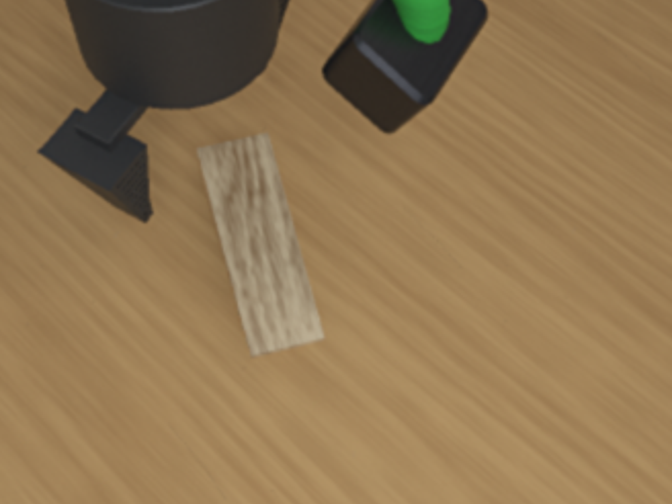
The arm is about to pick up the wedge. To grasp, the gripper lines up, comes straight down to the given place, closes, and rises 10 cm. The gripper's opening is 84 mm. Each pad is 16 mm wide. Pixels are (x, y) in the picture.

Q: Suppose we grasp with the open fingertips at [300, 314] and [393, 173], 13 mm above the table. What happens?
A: The fingers miss it, and close on air.
